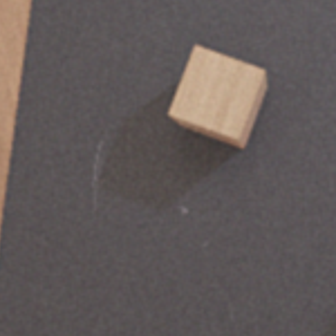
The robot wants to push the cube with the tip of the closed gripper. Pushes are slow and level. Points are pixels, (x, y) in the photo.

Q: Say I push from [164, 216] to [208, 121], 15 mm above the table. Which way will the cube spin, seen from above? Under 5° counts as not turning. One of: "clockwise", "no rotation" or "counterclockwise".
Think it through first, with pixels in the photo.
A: In the photo, it goes mostly up.
The center of mass is at [220, 99].
The push's line passes through the center of mass.
Pushing up, through the center of mass, slides it with almost no turn.
Answer: no rotation
